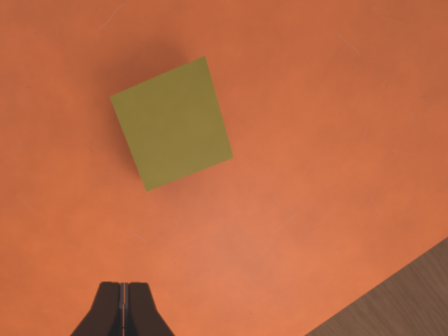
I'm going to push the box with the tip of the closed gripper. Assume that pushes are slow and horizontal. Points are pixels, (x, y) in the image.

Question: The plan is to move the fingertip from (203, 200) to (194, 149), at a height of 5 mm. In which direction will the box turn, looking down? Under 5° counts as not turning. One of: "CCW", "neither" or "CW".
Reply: CCW
